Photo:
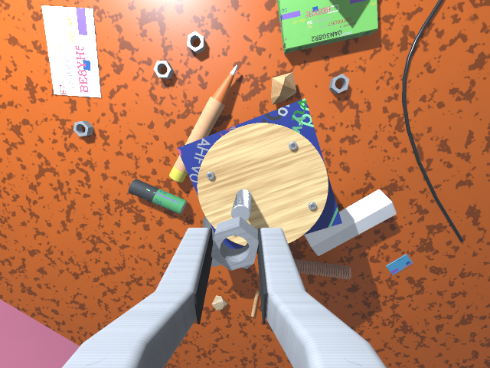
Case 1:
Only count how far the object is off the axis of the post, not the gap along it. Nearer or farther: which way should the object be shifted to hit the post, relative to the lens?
Farther
